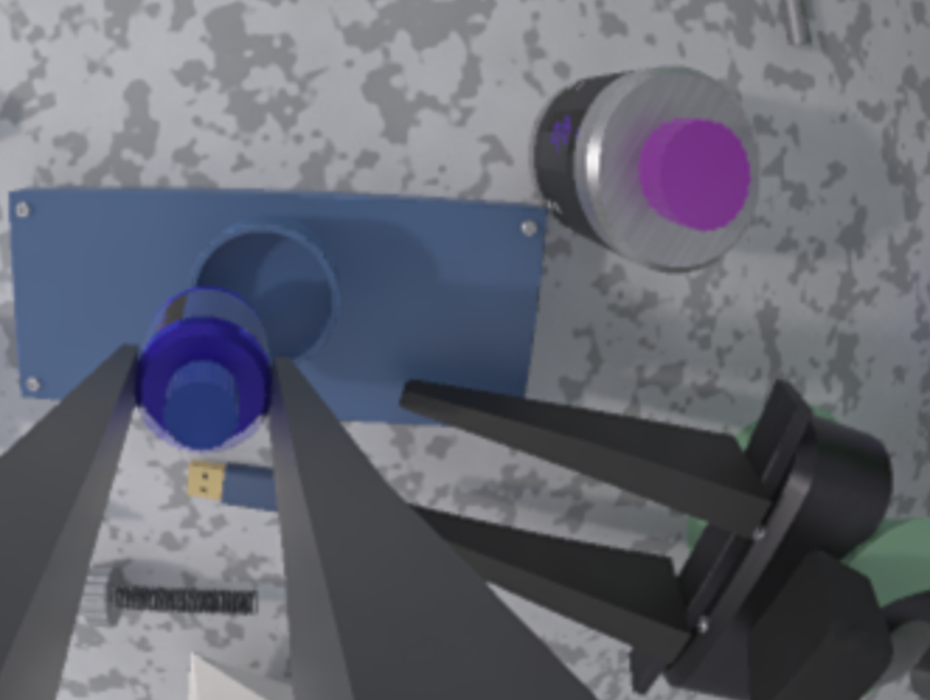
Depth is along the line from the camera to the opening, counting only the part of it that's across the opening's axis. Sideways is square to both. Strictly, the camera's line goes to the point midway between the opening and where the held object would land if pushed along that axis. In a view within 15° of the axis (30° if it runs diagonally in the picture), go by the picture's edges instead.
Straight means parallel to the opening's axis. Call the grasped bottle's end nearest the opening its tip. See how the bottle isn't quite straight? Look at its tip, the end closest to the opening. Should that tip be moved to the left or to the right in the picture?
Right

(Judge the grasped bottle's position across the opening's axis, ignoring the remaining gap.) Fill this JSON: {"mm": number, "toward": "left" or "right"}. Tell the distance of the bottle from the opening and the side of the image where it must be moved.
{"mm": 8.1, "toward": "right"}

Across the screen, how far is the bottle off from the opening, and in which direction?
8.1 mm to the left

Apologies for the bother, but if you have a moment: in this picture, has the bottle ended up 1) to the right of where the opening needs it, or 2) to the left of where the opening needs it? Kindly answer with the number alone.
2

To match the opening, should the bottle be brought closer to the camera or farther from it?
Closer
